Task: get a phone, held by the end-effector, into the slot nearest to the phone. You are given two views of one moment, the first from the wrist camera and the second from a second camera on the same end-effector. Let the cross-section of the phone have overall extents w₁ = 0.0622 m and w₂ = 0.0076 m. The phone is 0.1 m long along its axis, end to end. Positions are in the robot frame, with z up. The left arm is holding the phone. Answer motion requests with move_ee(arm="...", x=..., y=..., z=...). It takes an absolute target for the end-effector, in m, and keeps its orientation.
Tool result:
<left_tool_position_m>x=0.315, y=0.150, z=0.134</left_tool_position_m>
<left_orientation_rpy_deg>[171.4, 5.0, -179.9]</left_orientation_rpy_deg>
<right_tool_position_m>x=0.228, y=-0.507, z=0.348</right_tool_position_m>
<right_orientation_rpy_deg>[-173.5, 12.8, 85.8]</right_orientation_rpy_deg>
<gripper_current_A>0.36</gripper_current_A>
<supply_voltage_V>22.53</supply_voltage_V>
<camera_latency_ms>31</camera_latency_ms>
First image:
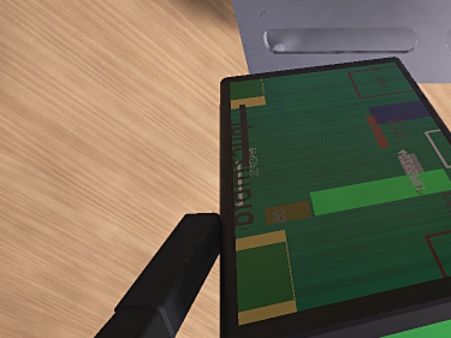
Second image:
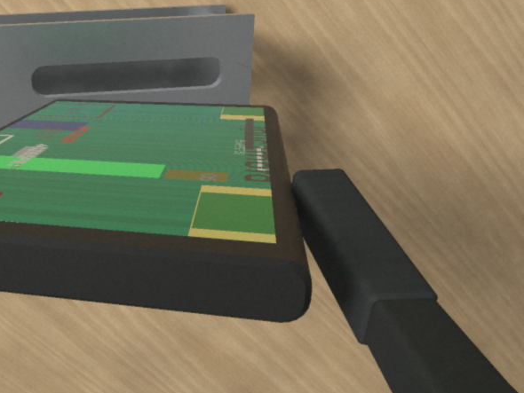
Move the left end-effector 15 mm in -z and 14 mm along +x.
move_ee(arm="left", x=0.329, y=0.150, z=0.119)
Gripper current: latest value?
0.36 A
